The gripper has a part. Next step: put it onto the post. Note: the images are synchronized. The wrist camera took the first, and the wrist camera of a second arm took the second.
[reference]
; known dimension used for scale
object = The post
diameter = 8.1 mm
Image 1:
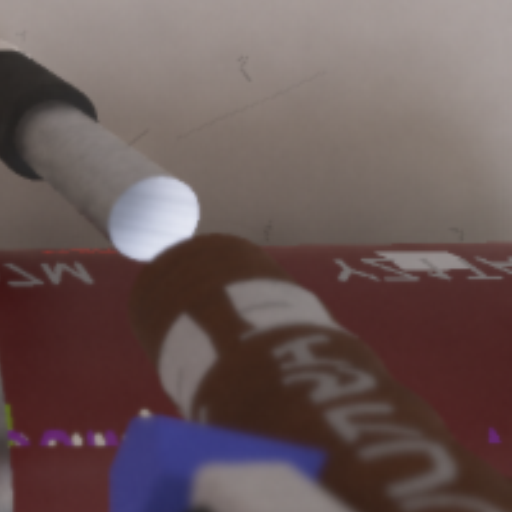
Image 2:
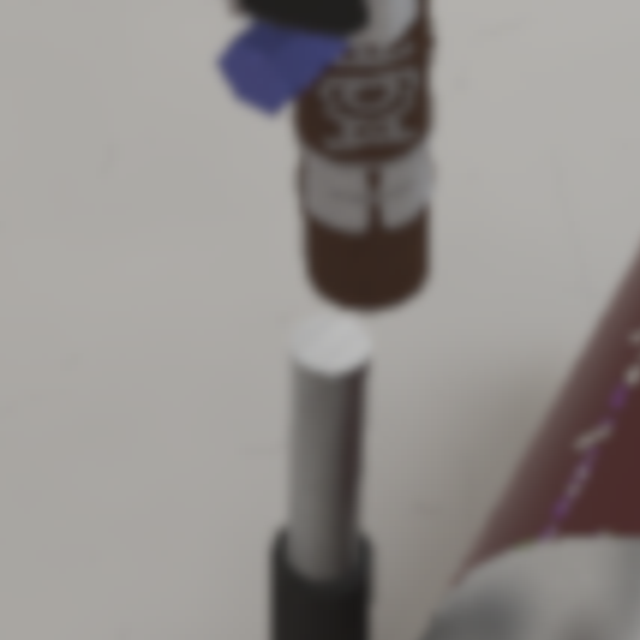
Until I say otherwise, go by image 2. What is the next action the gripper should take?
Swing the part's back end 3.3° to the right and 6.5° further from the camera, pivoting on its leading end. Move the part 3.3 mm to the left and 1.1 mm further from the camera. Then push it straight on.

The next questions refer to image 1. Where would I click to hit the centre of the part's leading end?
(203, 300)

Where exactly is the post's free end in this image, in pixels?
(153, 219)

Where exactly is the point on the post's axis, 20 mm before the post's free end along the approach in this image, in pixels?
(250, 298)

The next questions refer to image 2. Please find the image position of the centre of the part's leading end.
(367, 266)

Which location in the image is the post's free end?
(330, 343)

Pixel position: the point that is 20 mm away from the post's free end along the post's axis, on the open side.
(336, 193)

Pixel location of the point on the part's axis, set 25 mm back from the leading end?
(361, 80)

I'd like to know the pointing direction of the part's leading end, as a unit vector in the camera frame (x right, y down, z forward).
[0.10, 0.68, 0.72]

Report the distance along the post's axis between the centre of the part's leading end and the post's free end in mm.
11.8 mm

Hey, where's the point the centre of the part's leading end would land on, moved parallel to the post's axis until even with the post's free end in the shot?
(363, 352)

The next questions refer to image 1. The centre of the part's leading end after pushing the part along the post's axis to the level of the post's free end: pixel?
(151, 254)
